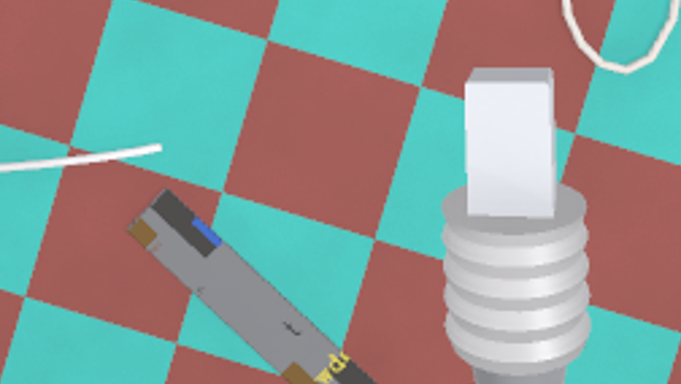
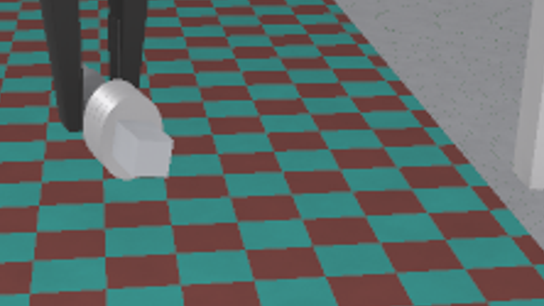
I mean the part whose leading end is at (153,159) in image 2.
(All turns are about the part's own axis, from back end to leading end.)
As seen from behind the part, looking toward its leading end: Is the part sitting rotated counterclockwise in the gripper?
yes

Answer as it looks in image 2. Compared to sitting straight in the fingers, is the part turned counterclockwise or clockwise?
clockwise

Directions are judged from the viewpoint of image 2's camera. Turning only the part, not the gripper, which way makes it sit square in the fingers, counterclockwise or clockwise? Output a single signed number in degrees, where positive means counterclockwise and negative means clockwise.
9
